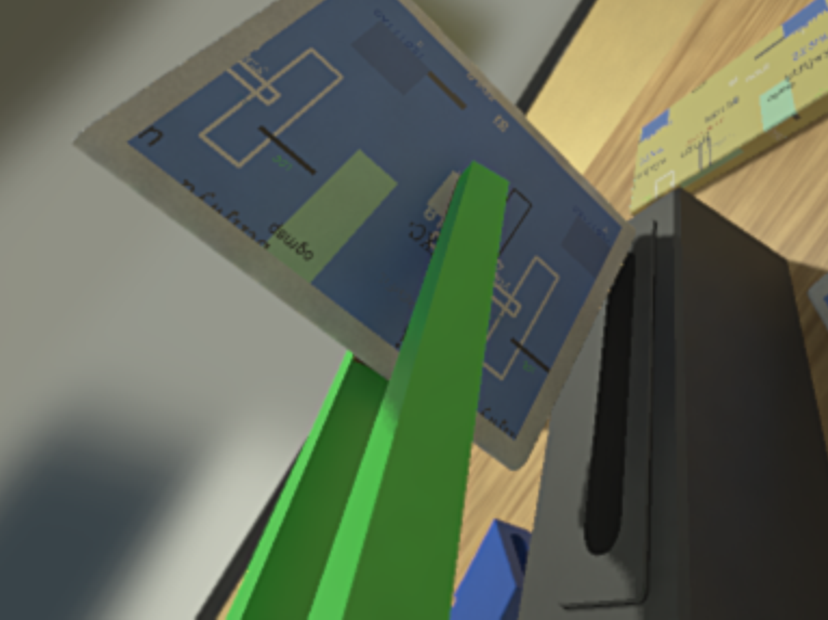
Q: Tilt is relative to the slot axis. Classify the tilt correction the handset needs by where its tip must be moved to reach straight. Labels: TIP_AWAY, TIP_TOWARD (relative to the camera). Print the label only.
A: TIP_TOWARD

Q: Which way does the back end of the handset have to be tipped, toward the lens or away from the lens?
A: Away from the lens

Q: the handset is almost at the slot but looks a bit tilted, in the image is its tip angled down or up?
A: its tip is angled down.

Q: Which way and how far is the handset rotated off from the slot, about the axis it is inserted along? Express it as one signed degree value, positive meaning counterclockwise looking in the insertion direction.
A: -18.9°

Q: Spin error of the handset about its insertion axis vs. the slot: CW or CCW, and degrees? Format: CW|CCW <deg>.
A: CW 18.9

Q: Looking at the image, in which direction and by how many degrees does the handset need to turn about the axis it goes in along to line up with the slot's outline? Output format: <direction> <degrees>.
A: counterclockwise 18.9

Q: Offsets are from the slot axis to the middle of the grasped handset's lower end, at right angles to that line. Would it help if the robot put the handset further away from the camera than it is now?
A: No

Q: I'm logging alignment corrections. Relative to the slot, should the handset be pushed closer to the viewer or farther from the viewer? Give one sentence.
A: It should be pushed closer to the viewer.

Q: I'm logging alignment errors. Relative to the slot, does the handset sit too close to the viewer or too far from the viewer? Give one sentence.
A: It sits too far from the viewer.

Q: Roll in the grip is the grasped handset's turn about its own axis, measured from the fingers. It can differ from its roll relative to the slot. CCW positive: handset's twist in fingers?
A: -29.6°

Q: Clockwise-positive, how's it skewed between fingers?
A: +29.6°

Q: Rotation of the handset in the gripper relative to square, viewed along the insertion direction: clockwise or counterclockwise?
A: Clockwise

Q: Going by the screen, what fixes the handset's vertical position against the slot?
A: Bring it lower

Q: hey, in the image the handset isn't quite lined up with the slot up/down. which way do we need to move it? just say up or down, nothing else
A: down
